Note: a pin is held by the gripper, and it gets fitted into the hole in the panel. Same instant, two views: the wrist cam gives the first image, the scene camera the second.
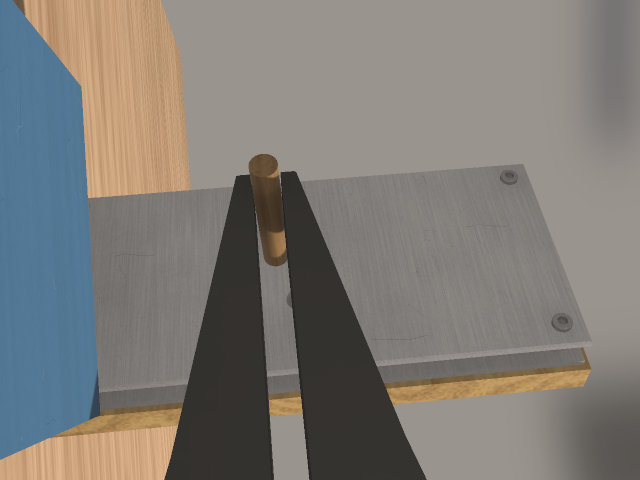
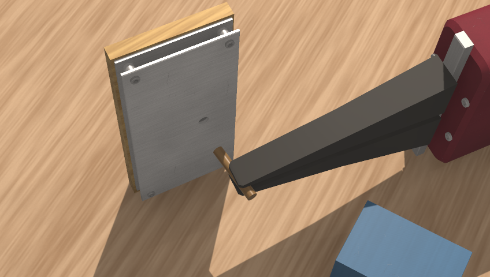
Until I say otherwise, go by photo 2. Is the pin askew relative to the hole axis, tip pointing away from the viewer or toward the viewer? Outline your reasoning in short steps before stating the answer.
Tip at (217, 149)
30 mm back along its center line: (251, 195)
If it were straight, that would be at (244, 197)
The difference has a component of 1.5 px away from the viewer
At about 0.77 px/mm, that's 1.5 / 0.77 = 1.9 mm
Its tail end leans asin(1.9 / 30) = 4° that way, so its tip points toward the viewer
Answer: toward
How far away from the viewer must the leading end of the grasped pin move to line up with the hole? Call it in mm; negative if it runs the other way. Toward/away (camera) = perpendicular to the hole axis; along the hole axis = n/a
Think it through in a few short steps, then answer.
Photo 2: tip at (217, 149), hole at (203, 120)
Photo 1: tip at (276, 255), hole at (298, 299)
Let g be the gap along the axis, d the offset away from photo 2's camera, and s the offset to the right in photo 2
s ≈ -1.1 mm
In photo 2 it looks 16.4 mm out along the axis: 0.88 g + 0.48 d = 16.4
In photo 1 it looks -4.4 mm across the axis (right is positive): -0.96 d + 0.29 s = -4.4
Solving: g = 16.3 mm, d = 4.3 mm
Answer: -4.3
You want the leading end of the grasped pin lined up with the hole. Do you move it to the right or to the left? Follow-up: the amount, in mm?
1.1 mm right
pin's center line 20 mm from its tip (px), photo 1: (268, 201)
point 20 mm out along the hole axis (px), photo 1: (296, 243)
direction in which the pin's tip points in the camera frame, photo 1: [0.03, 0.54, 0.84]
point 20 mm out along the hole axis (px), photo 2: (220, 151)
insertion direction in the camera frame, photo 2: [-0.45, -0.78, 0.44]
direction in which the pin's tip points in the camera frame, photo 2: [-0.56, -0.74, 0.37]
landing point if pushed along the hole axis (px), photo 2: (203, 125)
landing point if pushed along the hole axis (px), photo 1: (279, 300)
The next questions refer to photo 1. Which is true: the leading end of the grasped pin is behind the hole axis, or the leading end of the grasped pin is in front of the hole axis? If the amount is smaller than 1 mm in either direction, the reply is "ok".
ok
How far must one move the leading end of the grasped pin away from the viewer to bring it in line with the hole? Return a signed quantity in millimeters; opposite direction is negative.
0.1
